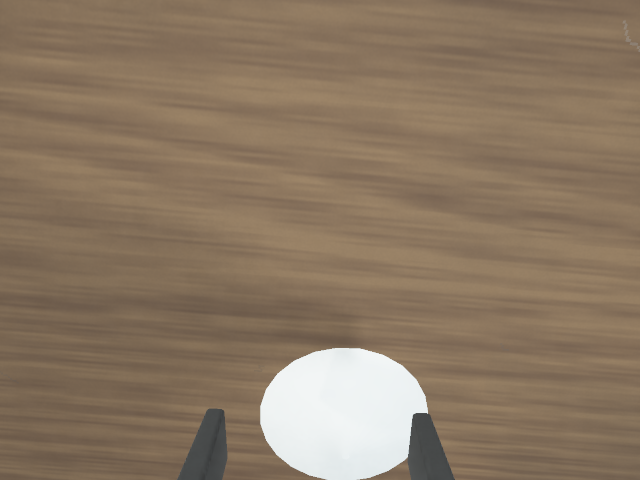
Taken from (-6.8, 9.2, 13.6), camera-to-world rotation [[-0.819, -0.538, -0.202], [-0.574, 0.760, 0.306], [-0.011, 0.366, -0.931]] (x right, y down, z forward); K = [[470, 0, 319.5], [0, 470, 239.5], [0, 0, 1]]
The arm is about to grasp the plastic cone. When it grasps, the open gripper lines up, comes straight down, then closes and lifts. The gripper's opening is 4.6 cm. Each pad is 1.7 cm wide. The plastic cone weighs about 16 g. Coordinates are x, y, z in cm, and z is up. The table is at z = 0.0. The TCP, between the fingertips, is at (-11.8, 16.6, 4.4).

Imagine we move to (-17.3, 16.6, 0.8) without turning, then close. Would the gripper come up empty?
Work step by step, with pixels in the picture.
Open fingertips: (383, 429) and (516, 431)
Their height above the table: 0.8 cm
Way in: a finger hits the plastic cone at (371, 443).
Answer: Yes
